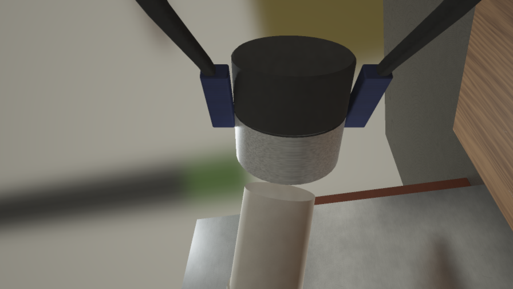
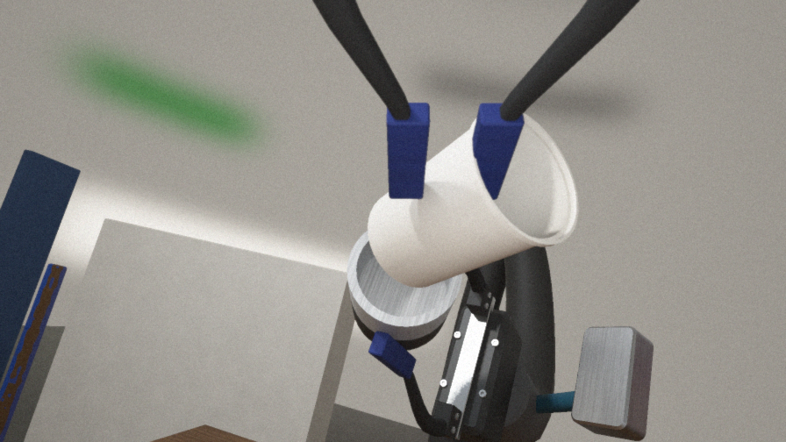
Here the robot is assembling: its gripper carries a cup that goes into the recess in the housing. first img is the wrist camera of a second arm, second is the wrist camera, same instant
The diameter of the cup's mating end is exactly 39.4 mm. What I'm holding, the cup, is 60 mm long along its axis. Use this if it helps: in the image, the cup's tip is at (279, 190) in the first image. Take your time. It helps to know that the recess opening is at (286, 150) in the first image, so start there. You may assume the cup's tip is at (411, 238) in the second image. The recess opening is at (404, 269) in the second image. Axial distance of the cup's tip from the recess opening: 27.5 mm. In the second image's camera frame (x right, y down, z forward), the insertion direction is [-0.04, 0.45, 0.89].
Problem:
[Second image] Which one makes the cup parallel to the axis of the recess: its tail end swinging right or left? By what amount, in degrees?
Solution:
31 deg left

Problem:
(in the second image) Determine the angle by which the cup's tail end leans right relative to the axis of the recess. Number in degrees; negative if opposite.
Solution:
31

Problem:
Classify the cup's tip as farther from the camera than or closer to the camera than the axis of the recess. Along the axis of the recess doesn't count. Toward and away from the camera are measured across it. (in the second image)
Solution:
Farther

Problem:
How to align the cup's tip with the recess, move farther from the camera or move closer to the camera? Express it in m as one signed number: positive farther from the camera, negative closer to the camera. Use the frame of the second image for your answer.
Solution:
-0.0024
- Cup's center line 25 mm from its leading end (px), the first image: (273, 233)
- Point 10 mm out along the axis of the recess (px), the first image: (285, 165)
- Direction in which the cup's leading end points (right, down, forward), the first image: [0.14, -0.99, -0.09]
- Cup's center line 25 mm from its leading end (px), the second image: (452, 215)
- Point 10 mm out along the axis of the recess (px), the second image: (406, 260)
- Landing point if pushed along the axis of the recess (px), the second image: (407, 264)
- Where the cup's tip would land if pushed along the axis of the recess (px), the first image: (281, 150)
